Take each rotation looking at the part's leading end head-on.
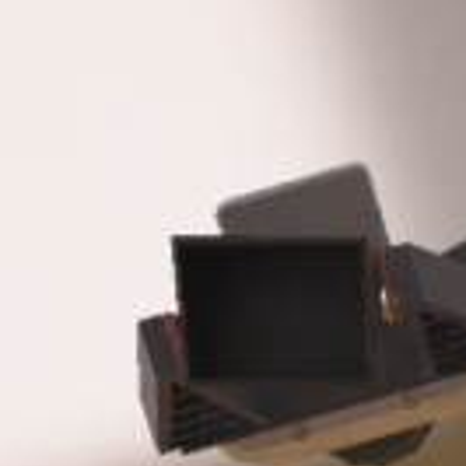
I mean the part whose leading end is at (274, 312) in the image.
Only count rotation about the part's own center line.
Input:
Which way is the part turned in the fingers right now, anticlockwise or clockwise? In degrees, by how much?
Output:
clockwise, 15°
